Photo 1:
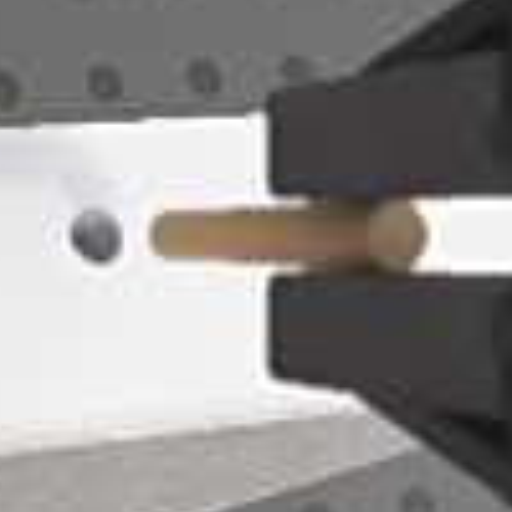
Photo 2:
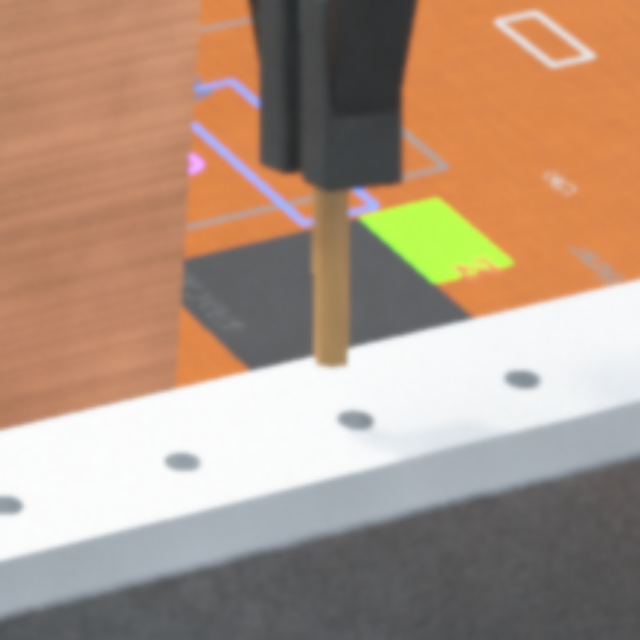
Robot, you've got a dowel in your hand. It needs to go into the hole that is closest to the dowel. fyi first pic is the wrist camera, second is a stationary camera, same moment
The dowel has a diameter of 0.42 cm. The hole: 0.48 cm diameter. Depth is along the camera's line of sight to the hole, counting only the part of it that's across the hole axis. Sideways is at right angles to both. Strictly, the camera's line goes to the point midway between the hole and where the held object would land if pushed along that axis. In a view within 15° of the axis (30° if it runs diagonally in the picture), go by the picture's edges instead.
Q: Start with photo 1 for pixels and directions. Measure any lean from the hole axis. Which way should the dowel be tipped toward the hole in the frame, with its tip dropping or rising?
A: dropping
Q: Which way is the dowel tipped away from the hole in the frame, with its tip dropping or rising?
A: rising
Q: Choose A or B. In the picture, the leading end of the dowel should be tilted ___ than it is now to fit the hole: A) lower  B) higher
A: A
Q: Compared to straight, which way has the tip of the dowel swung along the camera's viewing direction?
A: Away from the camera
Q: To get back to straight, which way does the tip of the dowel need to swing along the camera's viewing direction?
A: Toward the camera
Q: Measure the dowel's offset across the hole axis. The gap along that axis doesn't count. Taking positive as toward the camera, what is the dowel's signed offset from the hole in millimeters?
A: -1 mm
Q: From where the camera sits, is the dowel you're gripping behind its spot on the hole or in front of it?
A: Behind
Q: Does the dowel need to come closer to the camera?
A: Yes.
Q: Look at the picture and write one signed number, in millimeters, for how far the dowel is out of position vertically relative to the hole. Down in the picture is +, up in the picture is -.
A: +3 mm
